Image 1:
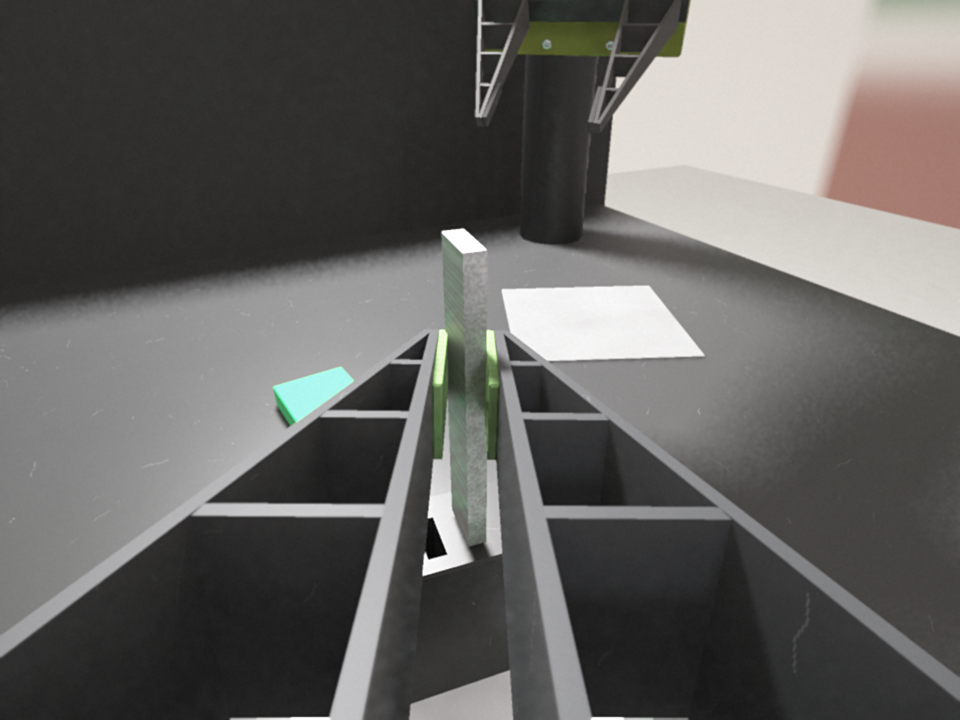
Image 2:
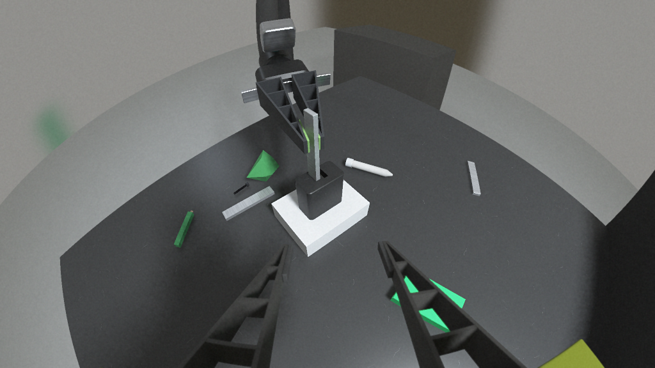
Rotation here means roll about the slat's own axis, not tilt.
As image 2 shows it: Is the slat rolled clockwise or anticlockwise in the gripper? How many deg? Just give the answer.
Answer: Anticlockwise, 19°
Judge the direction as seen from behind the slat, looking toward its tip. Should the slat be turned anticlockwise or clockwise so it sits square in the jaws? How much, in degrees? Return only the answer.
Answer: Clockwise, 19°
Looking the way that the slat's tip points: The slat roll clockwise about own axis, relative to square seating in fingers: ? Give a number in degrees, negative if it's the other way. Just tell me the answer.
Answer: -19
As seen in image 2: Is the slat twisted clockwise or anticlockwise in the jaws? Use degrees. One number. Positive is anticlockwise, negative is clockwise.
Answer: 19
